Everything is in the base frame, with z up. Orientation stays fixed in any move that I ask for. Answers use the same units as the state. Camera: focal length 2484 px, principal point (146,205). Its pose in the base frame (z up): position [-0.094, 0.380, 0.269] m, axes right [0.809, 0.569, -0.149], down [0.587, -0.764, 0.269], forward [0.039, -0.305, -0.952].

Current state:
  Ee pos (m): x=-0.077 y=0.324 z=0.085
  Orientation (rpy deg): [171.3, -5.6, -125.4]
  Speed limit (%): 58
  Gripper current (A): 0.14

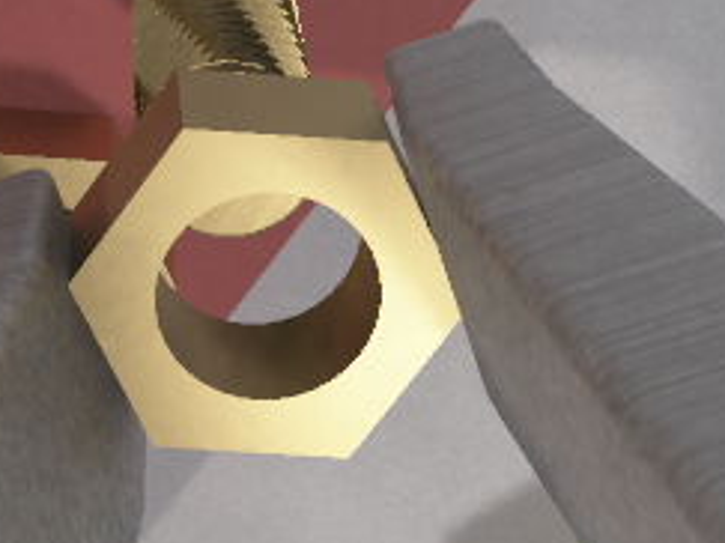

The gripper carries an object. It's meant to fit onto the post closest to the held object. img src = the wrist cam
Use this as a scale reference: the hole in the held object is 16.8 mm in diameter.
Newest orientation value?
[171.3, -5.6, -125.4]
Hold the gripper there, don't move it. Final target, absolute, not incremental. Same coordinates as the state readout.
x=-0.077 y=0.324 z=0.085
